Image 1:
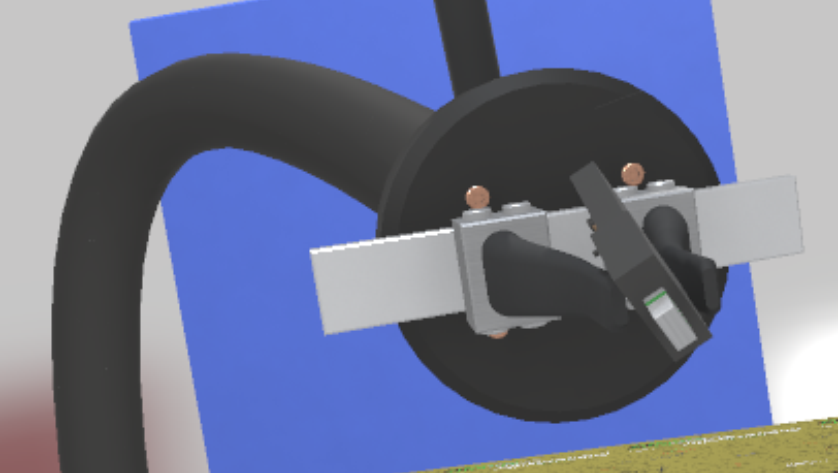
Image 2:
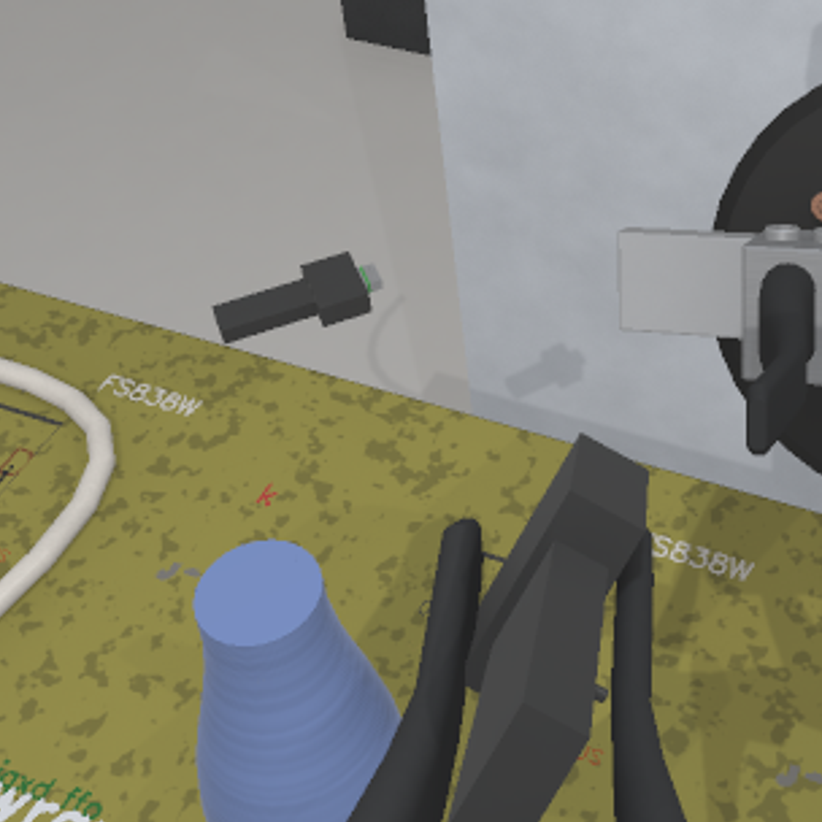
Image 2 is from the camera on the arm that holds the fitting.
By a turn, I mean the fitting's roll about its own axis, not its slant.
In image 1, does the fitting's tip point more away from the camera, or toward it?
toward
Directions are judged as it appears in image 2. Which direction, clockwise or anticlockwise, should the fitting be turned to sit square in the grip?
anticlockwise
